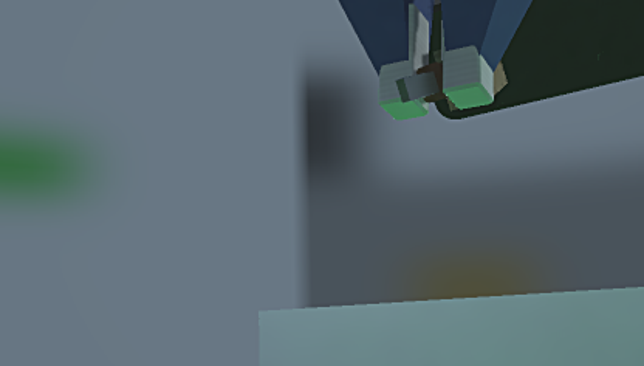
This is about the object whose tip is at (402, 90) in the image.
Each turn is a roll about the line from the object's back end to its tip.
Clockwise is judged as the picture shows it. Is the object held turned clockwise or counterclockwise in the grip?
counterclockwise
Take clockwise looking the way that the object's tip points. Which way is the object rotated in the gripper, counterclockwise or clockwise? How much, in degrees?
clockwise, 6°
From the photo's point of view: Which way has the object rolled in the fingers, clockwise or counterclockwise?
counterclockwise
